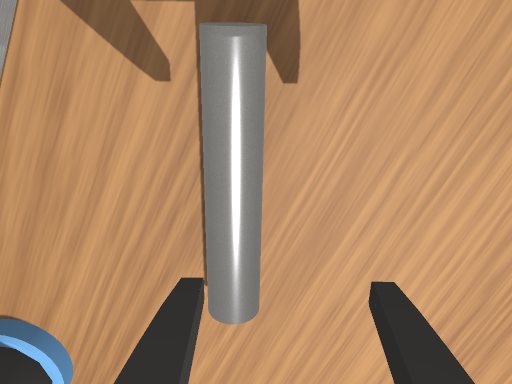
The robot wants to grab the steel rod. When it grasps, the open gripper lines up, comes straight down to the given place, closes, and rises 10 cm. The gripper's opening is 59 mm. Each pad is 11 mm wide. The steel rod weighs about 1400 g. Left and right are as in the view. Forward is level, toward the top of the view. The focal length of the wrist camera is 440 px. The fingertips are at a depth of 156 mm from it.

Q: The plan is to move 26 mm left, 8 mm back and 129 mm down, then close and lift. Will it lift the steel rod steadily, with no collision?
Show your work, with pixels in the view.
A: Open fingertips: [188, 175] and [281, 177]
Their height above the table: 6 mm
Way in: clear.
The fingers overlap it by 30 mm from their tips.
Width at the pads: 35 mm
Once gripped, the pads press on it head-on.
Weight: about 1400 g
Center of mass: [233, 185], 2 mm horizontally from the middle of where it's gripped
The pads can hold that.
Answer: Yes.

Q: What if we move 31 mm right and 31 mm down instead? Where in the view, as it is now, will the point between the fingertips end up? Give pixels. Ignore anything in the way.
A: [357, 245]

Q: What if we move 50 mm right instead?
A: [429, 291]
